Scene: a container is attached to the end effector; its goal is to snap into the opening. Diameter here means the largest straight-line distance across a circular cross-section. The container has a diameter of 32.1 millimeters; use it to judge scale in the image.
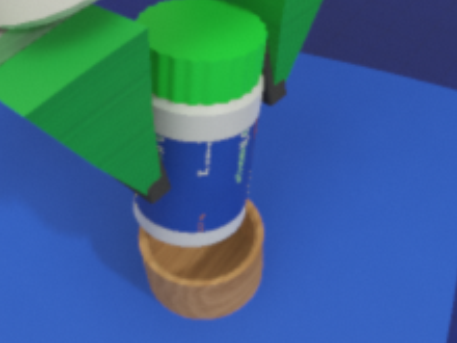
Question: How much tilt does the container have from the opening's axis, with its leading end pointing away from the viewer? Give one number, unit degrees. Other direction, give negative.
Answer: -8
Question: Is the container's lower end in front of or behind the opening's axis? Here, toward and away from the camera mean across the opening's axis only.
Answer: In front
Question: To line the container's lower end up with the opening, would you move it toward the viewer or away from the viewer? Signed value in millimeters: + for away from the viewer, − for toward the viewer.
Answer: 4.7
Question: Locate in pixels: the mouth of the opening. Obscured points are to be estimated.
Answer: [200, 231]
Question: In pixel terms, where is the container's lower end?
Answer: [189, 209]
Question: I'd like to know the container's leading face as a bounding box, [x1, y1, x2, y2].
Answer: [140, 177, 237, 245]
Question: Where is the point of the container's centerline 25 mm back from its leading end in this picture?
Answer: [192, 143]
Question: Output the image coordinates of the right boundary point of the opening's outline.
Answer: [254, 225]
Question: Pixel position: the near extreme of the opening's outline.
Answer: [206, 277]
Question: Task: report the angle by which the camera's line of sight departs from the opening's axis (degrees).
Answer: 34
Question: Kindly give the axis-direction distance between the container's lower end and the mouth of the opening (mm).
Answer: 18.8
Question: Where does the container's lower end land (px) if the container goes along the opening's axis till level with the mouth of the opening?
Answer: [193, 244]
